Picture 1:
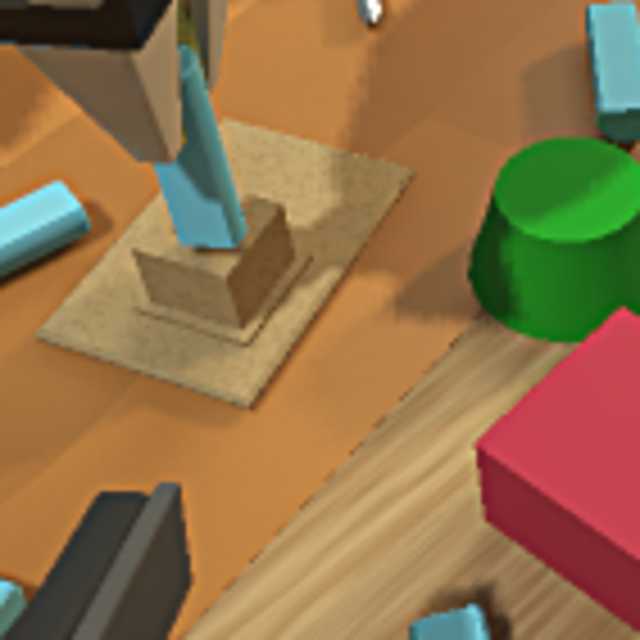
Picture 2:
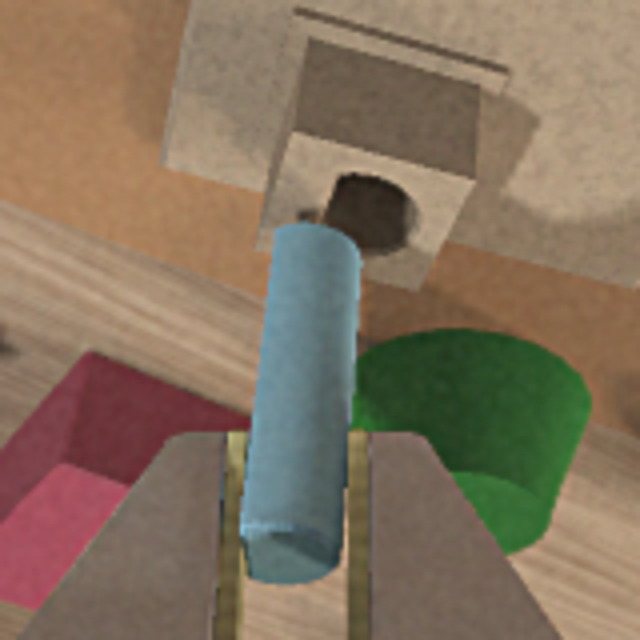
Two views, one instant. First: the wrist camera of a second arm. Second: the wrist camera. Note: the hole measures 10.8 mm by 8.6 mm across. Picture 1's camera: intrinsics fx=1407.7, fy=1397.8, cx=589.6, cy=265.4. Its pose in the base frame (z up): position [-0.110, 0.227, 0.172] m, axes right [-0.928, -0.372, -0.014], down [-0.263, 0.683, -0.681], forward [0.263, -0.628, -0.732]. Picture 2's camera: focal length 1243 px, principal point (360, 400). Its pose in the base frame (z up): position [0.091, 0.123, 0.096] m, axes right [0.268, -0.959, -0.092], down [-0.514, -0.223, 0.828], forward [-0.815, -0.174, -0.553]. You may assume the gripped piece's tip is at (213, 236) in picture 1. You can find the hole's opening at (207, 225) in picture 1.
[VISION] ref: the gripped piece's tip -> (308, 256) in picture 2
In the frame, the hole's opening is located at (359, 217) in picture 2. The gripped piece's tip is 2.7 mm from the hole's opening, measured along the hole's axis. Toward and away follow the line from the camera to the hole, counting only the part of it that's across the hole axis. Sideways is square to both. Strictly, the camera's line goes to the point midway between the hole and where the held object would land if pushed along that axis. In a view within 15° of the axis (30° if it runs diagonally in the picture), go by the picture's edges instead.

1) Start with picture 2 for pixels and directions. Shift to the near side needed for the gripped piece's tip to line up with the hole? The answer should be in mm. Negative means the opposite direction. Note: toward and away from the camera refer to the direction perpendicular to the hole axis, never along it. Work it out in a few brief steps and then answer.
Picture 2: tip at (308, 256), hole at (359, 217)
Picture 1: tip at (213, 236), hole at (207, 225)
Let g be the gap along the axis, d the offset away from picture 2's camera, and s the offset to the right in picture 2
s ≈ -4.3 mm
In picture 2 it looks 4.2 mm out along the axis: 0.74 g + 0.67 d + 0.02 s = 4.2
In picture 1 it looks -1.8 mm out along the axis: 0.73 g - 0.39 d + 0.56 s = -1.8
Solving: g = 2.7 mm, d = 3.4 mm
So: 3.4

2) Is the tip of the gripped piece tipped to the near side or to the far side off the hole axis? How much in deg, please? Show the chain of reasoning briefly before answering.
If it were straight, the gripped piece would be seen about 50° from end-on
It's seen about 48° from end-on
Its tail end leans 50 - 48 = 2° to the near side, so its tip points to the far side
So: far side, 2°

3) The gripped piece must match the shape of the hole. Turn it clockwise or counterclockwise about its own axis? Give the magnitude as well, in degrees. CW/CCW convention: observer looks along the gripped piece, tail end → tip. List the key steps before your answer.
Across its tip, its midline runs from (272, 254) to (344, 257)
Matched to the hole, that would run from (272, 248) to (343, 263)
So it's rolled about 16° counterclockwise
So: clockwise, 16°

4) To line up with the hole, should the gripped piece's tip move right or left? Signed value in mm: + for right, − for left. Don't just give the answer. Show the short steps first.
Tip at (308, 256), hole at (359, 217)
Gap along the axis ≈ 2.7 mm
Pushed straight in, it lands at (311, 234)
Its miss has a component of 45.2 px left
Scale that way ≈ 10.49 px/mm
Offset = 45.2 / 10.49 = 4.3 mm
So: 4.3

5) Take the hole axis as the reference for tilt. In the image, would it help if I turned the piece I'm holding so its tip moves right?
Yes
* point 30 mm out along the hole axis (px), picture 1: (162, 76)
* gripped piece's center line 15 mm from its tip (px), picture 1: (190, 161)
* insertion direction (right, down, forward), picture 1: [0.01, 0.68, 0.73]
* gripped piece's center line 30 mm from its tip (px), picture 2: (281, 531)
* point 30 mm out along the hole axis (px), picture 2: (325, 493)
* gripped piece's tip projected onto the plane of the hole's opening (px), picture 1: (217, 248)
